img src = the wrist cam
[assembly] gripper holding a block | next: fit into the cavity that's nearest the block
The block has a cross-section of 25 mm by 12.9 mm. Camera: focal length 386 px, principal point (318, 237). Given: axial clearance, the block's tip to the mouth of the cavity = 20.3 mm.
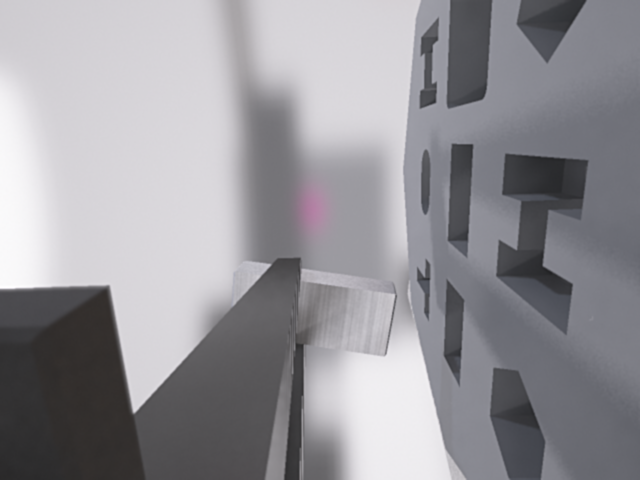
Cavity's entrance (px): (452, 330)
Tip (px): (390, 318)
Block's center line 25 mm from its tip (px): (325, 309)
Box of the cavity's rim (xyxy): [443, 278, 464, 387]
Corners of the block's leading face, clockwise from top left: (394, 284), (397, 295), (386, 354), (384, 339)
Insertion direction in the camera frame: [1.00, -0.03, -0.04]
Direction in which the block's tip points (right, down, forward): [0.99, 0.13, -0.07]
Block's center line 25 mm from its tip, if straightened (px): (324, 320)
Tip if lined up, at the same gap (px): (394, 331)
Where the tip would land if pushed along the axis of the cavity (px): (445, 317)

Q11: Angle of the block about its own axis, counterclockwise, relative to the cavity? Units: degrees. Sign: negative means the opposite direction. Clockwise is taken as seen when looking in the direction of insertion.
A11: 0

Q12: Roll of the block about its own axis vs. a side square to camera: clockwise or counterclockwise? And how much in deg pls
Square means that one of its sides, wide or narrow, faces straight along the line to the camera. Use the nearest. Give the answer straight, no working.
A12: 25 degrees clockwise

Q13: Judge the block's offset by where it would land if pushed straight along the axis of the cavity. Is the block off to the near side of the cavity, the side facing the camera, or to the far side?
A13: far

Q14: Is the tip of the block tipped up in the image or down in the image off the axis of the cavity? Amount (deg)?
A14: 10 degrees down
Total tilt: 10 degrees
